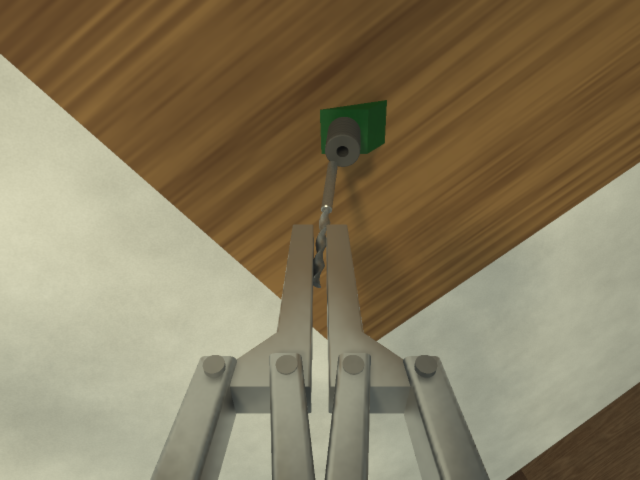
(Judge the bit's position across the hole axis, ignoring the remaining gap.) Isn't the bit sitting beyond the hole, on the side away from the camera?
Yes
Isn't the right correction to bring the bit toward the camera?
Yes
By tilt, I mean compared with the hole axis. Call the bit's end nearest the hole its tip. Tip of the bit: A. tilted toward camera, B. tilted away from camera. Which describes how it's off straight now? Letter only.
A
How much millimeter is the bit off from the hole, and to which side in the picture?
2.9 mm to the left
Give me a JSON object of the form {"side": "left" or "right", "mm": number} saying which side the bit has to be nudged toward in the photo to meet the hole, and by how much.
{"side": "right", "mm": 2.9}
